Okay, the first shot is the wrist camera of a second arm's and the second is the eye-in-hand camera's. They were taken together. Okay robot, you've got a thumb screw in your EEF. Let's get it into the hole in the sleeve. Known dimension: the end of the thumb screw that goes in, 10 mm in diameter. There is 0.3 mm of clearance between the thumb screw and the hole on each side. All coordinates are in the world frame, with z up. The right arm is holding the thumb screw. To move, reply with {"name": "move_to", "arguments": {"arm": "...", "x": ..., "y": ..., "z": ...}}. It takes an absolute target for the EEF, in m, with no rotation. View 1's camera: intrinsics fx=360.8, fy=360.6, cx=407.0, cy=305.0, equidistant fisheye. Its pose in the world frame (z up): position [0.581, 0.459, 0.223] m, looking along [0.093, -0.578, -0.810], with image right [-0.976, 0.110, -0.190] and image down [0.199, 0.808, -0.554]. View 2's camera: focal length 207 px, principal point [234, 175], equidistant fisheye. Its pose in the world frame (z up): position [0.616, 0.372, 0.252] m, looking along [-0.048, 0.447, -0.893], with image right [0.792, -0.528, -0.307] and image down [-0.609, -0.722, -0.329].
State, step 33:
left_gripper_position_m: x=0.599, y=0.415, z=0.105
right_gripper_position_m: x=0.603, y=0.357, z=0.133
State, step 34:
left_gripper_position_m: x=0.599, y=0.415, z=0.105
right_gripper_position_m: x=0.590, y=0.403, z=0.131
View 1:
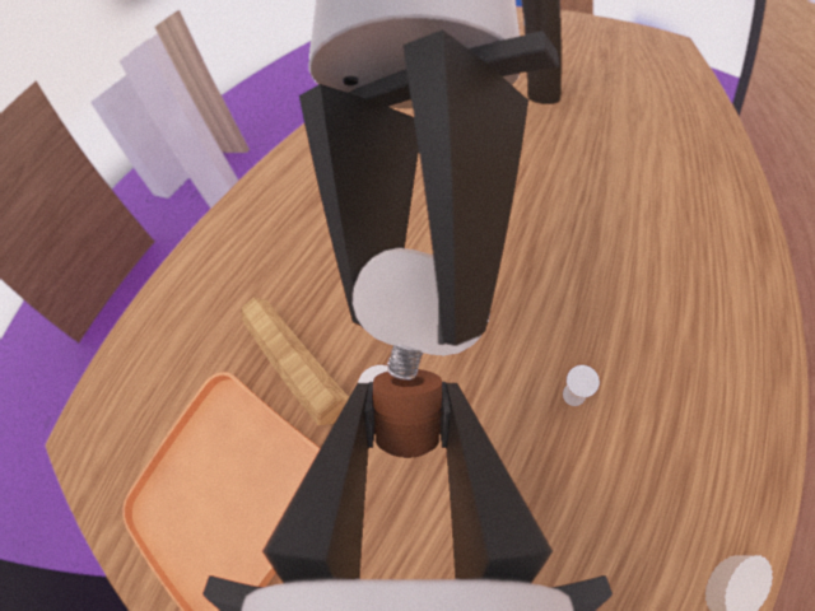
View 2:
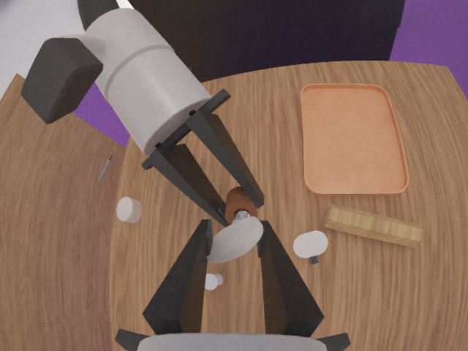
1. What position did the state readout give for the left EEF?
x=0.599, y=0.415, z=0.105
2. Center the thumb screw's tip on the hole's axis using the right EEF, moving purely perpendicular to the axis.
{"name": "move_to", "arguments": {"arm": "right", "x": 0.588, "y": 0.403, "z": 0.131}}
